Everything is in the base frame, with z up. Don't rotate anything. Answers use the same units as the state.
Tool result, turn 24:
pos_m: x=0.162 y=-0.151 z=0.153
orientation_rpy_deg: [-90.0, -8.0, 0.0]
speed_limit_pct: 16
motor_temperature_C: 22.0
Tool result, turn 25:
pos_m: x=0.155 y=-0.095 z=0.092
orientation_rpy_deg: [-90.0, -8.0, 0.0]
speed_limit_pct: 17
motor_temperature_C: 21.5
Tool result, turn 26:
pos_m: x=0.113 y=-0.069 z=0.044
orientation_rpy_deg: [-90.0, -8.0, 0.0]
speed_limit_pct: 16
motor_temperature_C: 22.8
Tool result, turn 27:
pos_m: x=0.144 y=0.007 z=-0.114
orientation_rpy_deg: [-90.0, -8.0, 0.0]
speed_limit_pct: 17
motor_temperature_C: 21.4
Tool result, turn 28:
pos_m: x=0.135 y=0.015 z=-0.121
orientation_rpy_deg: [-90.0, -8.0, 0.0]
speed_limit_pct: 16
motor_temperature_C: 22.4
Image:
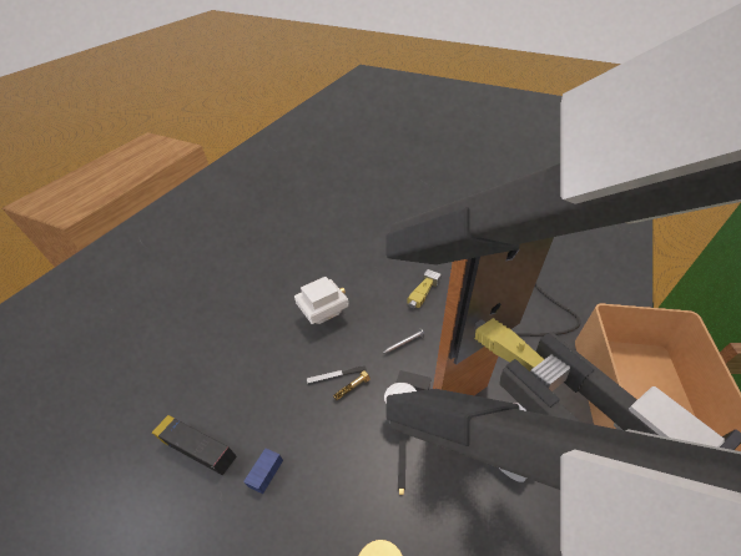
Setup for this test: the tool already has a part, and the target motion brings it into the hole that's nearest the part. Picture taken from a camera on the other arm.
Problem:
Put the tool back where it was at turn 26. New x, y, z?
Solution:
x=0.113 y=-0.069 z=0.044

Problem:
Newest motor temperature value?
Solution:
22.4 C
